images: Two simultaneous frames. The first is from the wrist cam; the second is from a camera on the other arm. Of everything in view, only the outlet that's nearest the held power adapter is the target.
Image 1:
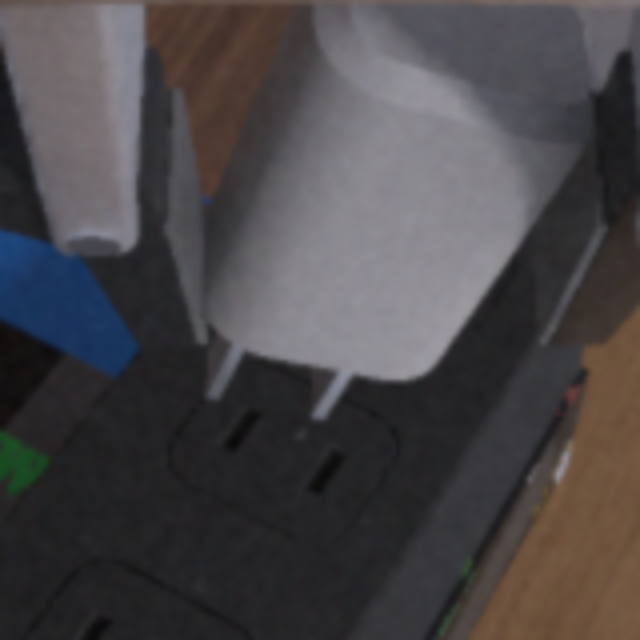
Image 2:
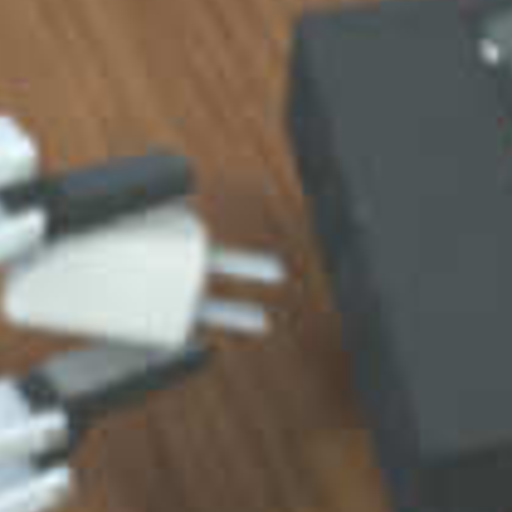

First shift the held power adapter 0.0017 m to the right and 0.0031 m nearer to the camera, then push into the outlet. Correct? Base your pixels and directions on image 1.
Not yet. That move goes the wrong way. Swing the held power adapter's rear end 19° to the left, pivoting on its tip. Roll it 30° clockwise, as seen from its rear end. Shift the held power adapter 0.0017 m to the right and 0.0031 m further from the camera. Then guide it straight in.
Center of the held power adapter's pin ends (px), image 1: [265, 387]
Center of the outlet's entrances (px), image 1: [282, 448]
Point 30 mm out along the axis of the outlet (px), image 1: [275, 307]
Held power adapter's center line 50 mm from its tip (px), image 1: [427, 94]
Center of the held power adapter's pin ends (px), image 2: [271, 295]
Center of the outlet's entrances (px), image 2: [347, 270]
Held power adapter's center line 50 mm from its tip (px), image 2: [58, 258]
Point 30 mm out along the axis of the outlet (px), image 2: [220, 288]
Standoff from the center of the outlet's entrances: 0.0187 m
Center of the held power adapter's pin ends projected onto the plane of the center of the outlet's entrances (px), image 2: [351, 283]
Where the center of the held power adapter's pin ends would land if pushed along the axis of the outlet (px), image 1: [270, 469]
